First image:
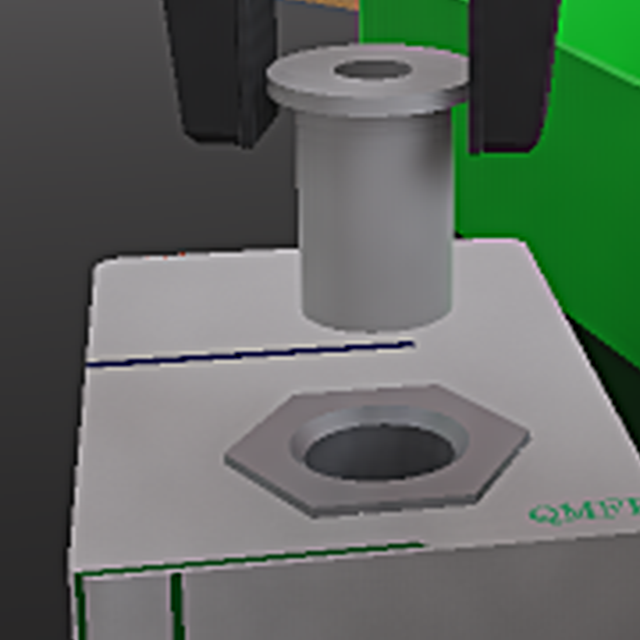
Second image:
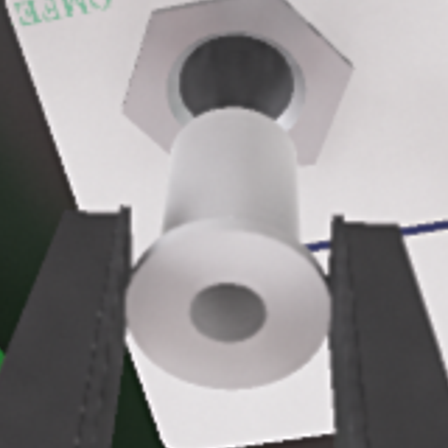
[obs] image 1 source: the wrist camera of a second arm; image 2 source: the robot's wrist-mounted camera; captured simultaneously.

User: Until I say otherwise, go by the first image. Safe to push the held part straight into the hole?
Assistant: Yes. It's lined up and straight, so push it straight in.
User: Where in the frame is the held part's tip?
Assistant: (377, 304)
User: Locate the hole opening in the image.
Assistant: (379, 441)
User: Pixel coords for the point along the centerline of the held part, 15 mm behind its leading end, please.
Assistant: (375, 171)
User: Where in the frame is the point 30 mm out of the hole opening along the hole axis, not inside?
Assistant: (375, 179)
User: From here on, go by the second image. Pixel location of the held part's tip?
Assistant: (233, 161)
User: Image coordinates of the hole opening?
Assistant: (235, 91)
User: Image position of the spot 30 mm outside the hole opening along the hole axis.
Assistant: (230, 237)
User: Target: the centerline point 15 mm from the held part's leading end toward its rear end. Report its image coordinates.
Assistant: (230, 242)
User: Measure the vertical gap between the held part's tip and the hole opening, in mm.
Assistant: 16.0
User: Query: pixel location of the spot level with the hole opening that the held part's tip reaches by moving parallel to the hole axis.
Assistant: (236, 91)
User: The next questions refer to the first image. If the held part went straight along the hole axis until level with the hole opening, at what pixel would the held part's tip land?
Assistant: (379, 441)
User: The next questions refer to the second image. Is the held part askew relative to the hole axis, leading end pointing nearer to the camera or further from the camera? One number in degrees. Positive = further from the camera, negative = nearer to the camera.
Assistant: 0
